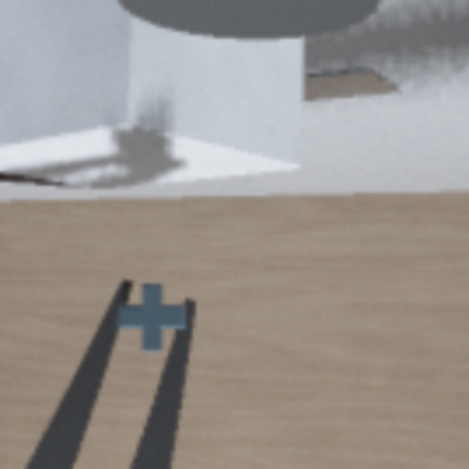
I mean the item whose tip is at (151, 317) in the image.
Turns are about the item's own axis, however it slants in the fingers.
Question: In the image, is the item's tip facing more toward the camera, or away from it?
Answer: Toward
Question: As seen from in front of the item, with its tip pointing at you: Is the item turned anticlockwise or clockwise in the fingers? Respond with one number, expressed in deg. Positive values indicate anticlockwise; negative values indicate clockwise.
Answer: +17
